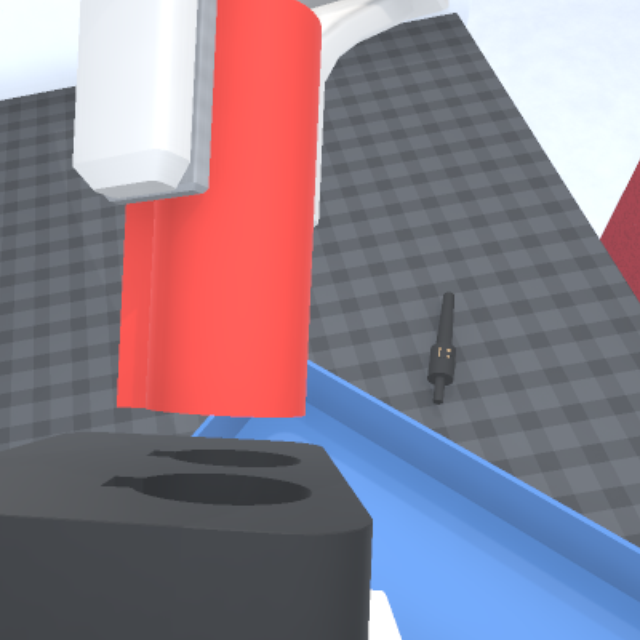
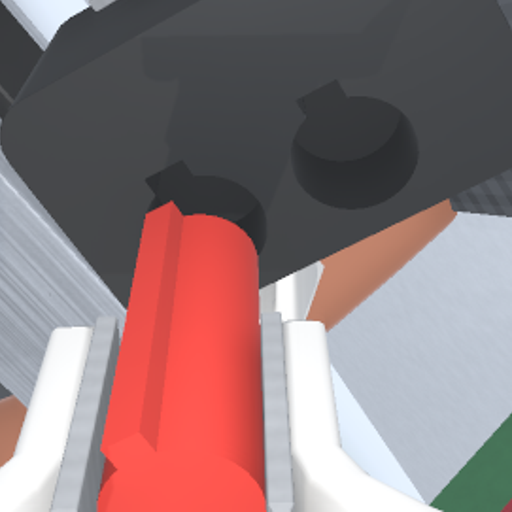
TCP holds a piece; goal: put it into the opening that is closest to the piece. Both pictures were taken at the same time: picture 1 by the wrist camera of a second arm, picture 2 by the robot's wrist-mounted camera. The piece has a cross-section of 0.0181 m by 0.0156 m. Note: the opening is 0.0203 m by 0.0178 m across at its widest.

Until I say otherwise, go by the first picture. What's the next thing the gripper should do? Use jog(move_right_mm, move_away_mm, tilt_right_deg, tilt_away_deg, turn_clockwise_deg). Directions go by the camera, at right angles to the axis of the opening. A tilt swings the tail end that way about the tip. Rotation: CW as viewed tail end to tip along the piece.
jog(0.0, 0.5, 0, 0, 0)
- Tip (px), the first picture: (224, 411)
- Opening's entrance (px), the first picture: (221, 487)
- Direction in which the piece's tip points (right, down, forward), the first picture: [-0.05, 1.00, -0.01]
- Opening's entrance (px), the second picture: (205, 229)
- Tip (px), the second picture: (200, 263)
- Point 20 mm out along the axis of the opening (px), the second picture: (198, 325)
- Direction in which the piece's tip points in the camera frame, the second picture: [-0.03, -0.38, 0.92]
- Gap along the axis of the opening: 7.5 mm
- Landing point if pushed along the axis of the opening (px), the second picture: (202, 231)
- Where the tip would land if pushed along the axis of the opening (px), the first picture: (221, 488)
